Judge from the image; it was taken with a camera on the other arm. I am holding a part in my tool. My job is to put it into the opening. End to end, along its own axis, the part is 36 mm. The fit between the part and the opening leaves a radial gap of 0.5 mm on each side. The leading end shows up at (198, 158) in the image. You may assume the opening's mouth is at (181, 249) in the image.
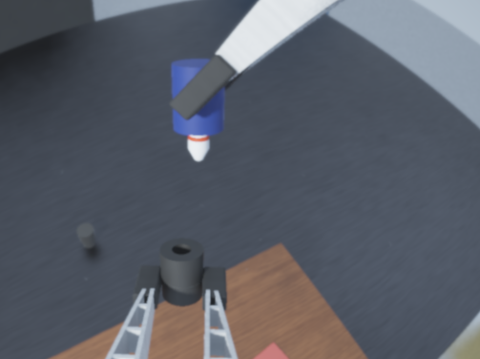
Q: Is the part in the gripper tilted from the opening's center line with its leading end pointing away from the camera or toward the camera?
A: Away
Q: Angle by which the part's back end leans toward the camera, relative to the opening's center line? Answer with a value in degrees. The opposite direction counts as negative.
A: 5.2
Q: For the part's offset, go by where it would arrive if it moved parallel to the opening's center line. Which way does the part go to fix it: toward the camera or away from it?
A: Away from the camera, 1.4 mm.
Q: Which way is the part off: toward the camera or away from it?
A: Toward the camera, 1.4 mm.
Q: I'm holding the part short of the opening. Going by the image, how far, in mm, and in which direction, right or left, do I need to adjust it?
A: 6.7 mm, left
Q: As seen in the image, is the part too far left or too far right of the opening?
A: Too far right
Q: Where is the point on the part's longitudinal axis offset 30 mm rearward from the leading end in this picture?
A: (198, 79)
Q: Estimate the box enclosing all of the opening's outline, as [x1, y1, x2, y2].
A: [171, 244, 191, 254]
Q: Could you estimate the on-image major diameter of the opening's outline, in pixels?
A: 20 px
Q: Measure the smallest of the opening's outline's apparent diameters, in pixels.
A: 10 px
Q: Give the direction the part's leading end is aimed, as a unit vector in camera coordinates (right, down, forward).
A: [0.00, 0.76, 0.65]
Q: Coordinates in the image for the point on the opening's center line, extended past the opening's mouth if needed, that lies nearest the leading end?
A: (180, 157)
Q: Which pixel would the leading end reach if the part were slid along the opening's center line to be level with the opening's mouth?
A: (197, 251)
